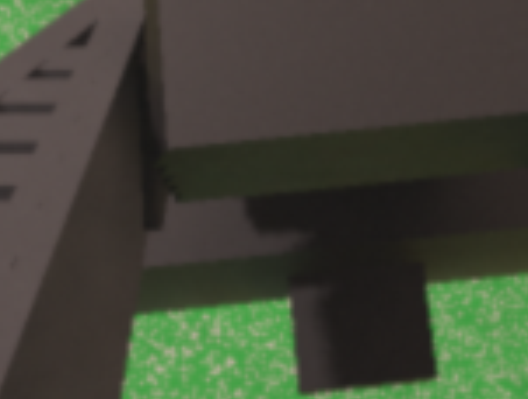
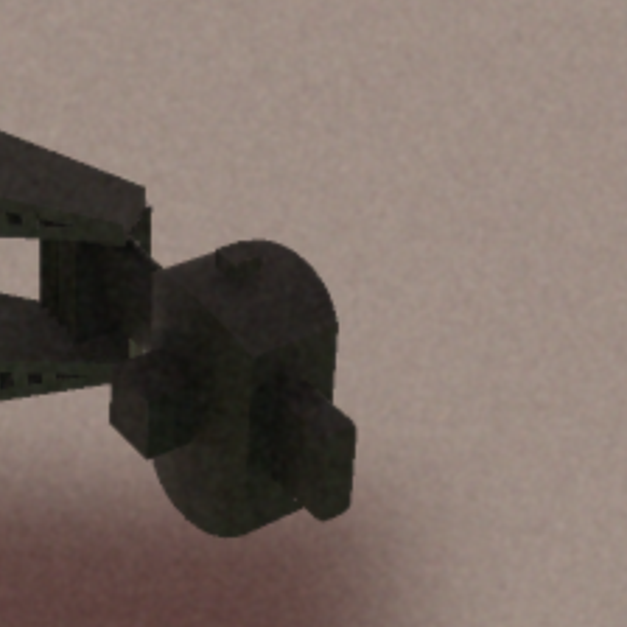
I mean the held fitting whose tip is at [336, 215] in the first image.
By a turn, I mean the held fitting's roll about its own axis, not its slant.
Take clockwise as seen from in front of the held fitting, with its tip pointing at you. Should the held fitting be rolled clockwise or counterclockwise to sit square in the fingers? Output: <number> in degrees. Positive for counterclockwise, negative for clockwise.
+6
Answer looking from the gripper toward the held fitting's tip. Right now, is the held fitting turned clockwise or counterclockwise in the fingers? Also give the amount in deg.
Counterclockwise, 6 deg
